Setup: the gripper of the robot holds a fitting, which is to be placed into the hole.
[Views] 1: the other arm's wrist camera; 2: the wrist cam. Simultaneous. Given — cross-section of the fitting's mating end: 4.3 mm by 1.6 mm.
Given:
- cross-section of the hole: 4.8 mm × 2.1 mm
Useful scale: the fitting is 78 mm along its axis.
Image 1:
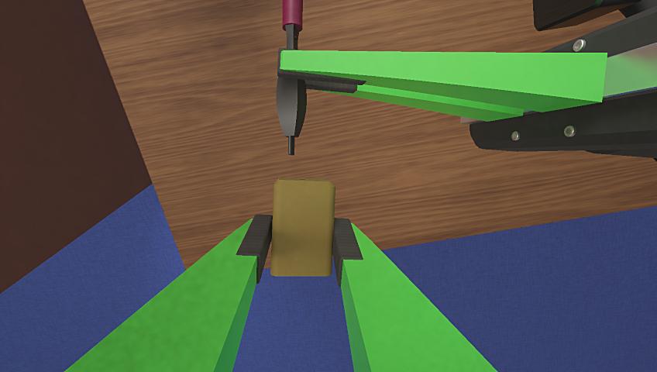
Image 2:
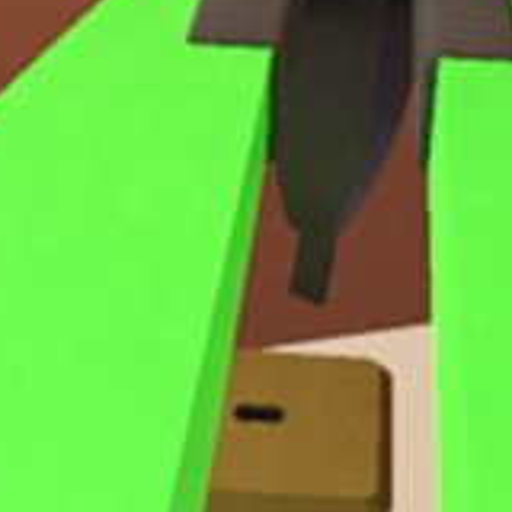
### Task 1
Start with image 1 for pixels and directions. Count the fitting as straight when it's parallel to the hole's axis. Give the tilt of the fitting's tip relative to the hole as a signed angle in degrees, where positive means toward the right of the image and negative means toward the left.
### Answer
+2°

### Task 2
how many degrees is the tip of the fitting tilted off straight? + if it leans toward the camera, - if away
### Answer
+3°

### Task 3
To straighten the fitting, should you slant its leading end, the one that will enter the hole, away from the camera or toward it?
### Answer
away

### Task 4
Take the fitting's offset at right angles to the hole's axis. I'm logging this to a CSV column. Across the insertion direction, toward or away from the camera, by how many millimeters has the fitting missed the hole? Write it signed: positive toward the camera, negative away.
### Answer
-3.3

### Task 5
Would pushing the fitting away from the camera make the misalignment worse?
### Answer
Yes

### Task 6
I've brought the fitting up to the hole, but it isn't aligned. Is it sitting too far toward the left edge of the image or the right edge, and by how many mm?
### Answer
The left edge, 4.9 mm
